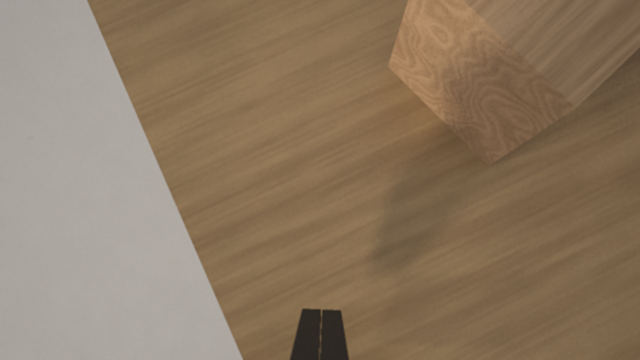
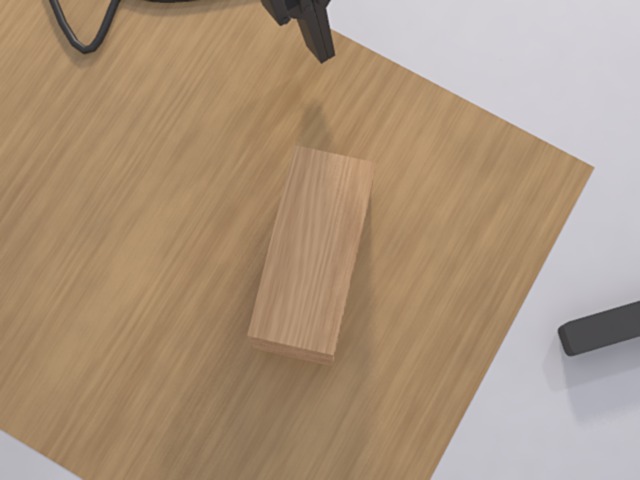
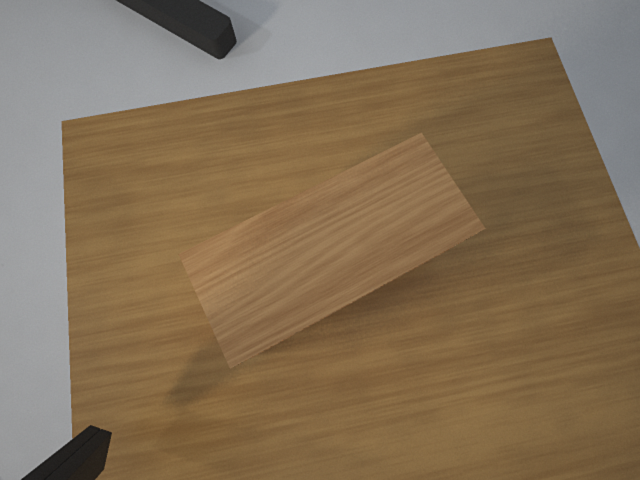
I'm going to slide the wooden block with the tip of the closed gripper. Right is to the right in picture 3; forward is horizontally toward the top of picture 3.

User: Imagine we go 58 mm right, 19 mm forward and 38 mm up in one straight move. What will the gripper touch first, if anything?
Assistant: Nothing
